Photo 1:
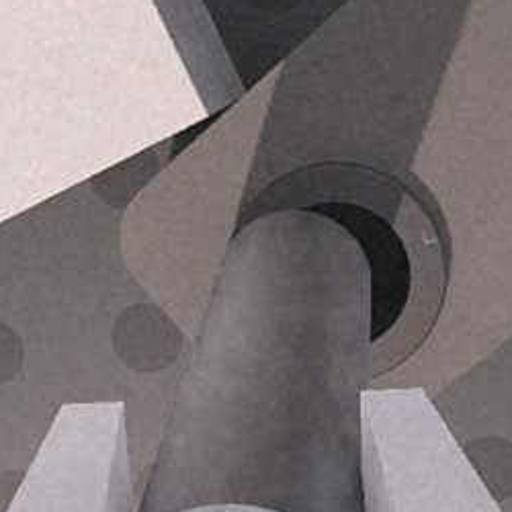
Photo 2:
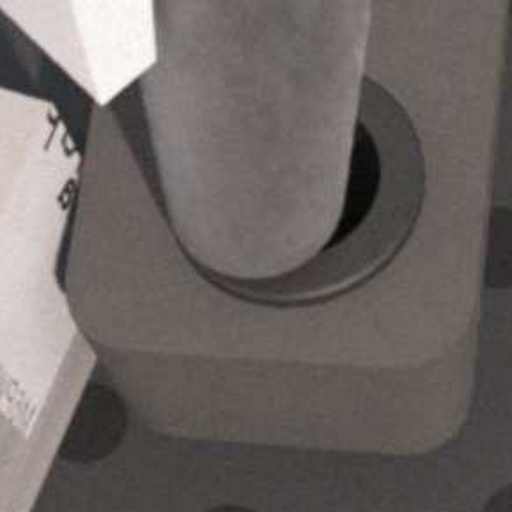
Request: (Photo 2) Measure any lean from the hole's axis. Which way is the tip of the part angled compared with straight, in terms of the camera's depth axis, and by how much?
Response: Away from the camera, 8.3°
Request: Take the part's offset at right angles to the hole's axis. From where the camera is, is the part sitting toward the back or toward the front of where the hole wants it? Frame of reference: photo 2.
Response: front
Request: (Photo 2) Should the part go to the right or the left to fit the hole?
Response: It should go to the right.
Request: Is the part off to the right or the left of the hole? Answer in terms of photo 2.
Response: It's off to the left.
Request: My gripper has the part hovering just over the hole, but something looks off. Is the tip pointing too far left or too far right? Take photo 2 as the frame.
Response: Too far left.
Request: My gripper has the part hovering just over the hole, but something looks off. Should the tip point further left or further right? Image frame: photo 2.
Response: Further right.
